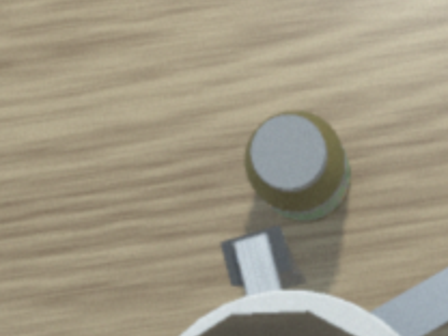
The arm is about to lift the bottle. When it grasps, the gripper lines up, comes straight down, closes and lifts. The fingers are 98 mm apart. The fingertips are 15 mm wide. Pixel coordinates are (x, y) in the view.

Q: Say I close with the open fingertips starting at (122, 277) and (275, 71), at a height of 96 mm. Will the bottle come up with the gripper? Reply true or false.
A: false
